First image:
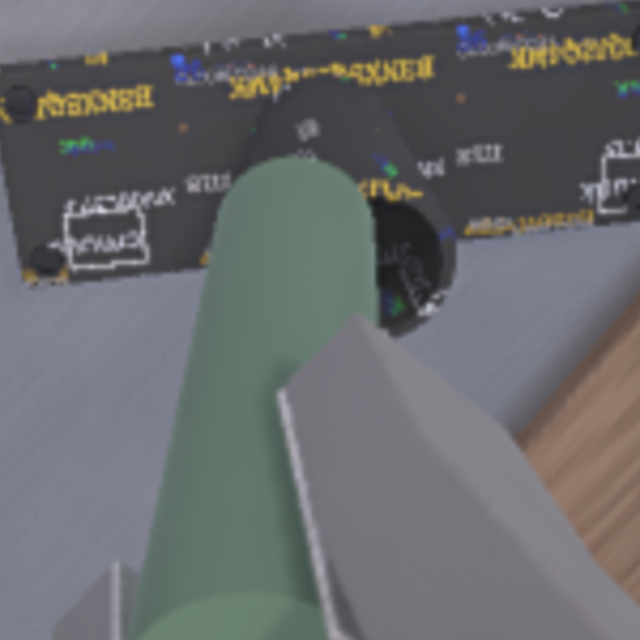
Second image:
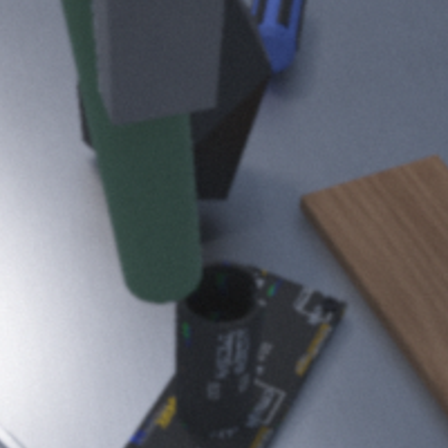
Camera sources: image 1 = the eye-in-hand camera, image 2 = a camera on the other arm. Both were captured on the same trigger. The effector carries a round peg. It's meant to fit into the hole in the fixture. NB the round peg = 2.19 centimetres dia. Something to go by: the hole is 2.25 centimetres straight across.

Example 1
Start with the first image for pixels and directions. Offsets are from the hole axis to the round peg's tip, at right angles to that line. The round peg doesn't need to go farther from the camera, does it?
Yes, it does.
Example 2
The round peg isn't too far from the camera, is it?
No, it isn't.
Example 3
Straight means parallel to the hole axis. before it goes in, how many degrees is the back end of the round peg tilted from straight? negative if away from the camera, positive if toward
+3°
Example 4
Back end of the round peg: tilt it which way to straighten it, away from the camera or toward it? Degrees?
Away from the camera, 3°
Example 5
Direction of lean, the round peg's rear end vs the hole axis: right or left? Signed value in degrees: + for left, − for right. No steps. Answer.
8
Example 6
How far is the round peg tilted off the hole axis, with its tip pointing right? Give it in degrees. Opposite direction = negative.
8
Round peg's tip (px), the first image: [294, 233]
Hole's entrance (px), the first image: [370, 267]
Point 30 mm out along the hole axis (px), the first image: [405, 356]
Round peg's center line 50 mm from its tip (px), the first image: [280, 403]
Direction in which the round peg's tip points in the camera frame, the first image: [0.05, -0.51, 0.86]
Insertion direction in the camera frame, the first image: [-0.10, -0.52, 0.85]
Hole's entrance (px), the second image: [221, 292]
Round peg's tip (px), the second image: [162, 271]
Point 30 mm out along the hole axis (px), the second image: [227, 214]
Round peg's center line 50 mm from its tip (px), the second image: [140, 132]
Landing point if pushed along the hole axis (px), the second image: [162, 305]
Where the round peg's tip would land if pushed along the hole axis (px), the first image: [284, 197]
